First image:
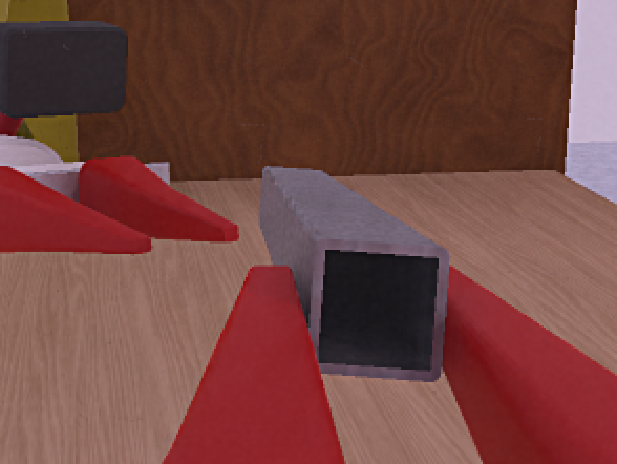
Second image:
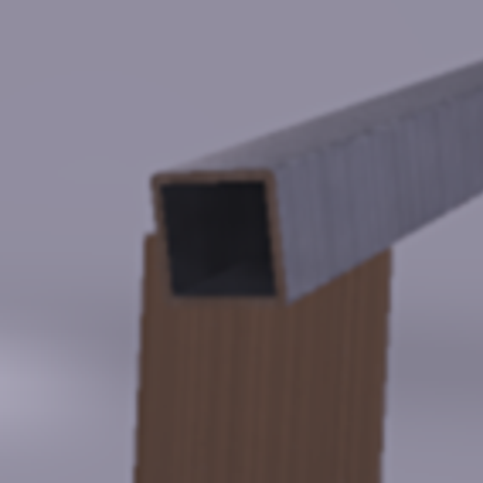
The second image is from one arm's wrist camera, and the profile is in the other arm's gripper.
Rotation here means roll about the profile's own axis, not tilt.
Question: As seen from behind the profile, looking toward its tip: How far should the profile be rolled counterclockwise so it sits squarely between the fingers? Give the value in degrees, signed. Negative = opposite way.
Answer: 4.5

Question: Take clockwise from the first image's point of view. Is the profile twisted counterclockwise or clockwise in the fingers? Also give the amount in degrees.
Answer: 4.5° clockwise
